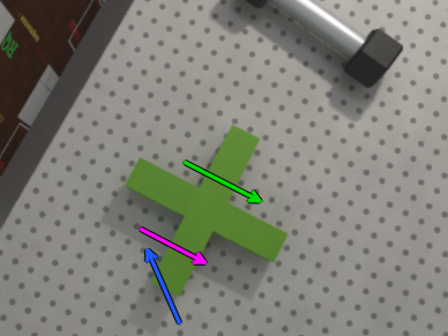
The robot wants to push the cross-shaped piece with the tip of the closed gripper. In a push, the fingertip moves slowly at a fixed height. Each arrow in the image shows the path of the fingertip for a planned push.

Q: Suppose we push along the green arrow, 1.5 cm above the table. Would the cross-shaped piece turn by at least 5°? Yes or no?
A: Yes
